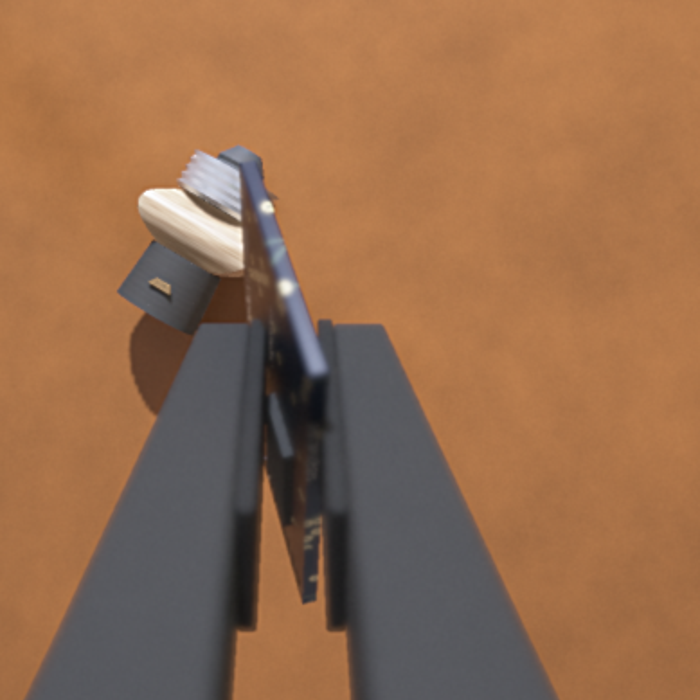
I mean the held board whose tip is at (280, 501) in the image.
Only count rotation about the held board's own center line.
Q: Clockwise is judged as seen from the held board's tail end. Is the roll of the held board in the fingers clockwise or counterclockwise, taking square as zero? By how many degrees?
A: counterclockwise, 14.8°
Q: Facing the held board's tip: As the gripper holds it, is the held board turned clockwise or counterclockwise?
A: clockwise
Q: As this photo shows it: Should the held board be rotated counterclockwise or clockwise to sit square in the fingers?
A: clockwise
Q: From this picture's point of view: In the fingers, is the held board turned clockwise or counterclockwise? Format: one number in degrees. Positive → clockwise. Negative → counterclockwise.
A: -14.8
